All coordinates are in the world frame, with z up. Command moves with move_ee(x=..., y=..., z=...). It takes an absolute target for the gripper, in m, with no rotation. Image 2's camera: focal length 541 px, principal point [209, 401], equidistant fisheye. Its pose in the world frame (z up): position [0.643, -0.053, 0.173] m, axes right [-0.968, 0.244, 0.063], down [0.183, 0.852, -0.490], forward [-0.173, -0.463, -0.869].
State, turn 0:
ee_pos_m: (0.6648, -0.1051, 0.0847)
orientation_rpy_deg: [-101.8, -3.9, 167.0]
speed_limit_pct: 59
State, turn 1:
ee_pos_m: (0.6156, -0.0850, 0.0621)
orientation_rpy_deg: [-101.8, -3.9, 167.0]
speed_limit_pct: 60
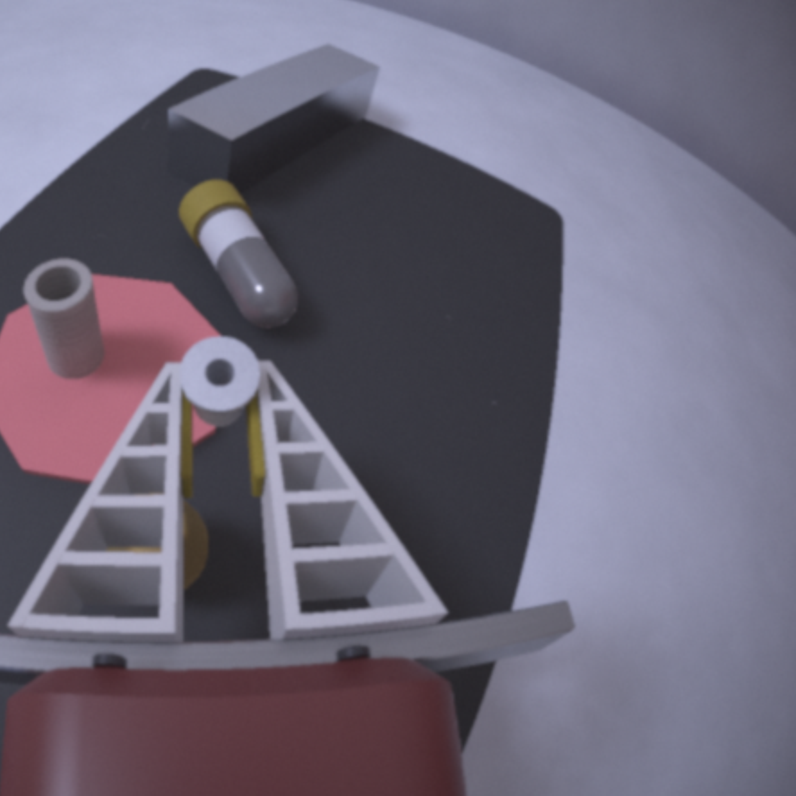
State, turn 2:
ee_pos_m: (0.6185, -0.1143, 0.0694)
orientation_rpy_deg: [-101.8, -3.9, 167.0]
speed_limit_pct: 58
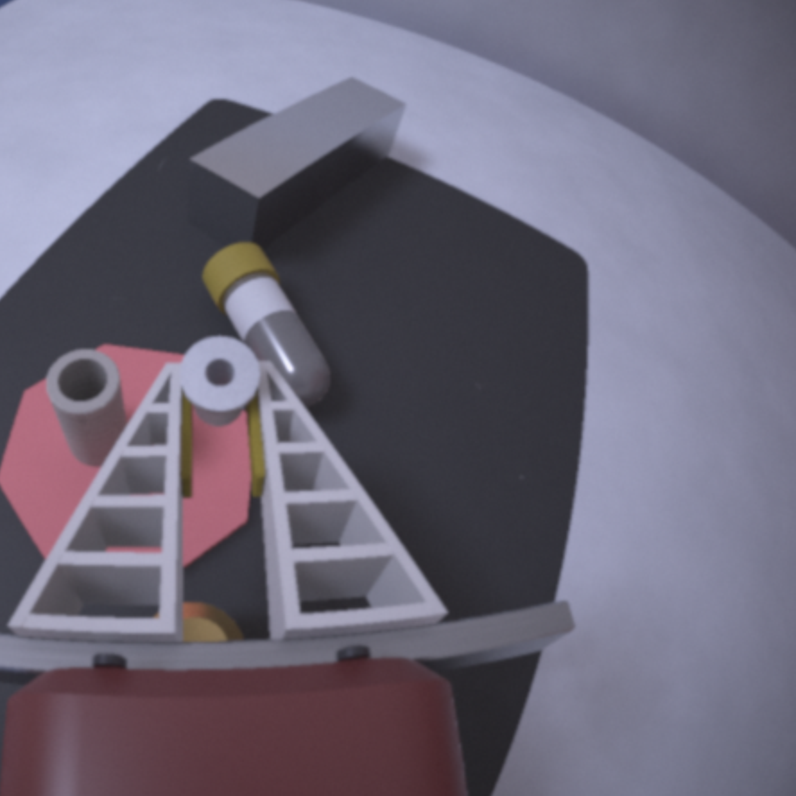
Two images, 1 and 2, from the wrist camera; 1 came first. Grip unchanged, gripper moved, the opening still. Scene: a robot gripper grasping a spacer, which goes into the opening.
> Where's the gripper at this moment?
(0.6185, -0.1143, 0.0694)
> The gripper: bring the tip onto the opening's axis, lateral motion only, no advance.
move_ee(x=0.6495, y=-0.1353, z=0.0694)
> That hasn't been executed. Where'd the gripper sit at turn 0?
(0.6648, -0.1051, 0.0847)
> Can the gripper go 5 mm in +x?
move_ee(x=0.6235, y=-0.1143, z=0.0694)
